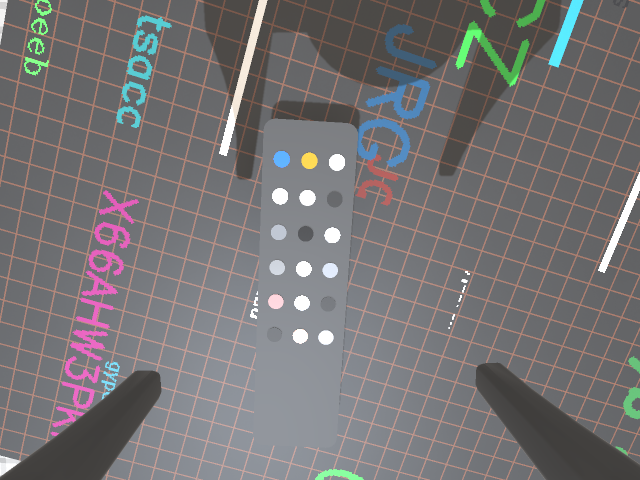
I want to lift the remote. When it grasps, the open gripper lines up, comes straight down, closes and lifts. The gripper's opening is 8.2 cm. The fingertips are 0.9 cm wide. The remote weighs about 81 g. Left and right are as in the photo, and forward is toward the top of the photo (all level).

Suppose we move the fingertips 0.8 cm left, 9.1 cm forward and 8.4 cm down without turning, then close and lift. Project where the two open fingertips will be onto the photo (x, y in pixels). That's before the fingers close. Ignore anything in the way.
[207, 95] and [389, 92]

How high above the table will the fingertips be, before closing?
0.6 cm

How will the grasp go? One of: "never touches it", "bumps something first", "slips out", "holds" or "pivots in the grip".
never touches it

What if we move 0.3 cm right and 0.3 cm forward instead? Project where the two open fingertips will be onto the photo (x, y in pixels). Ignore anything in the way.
[171, 373] and [487, 366]

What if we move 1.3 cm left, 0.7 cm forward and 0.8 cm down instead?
[124, 344] and [419, 338]

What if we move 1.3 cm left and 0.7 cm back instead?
[112, 407] and [425, 400]
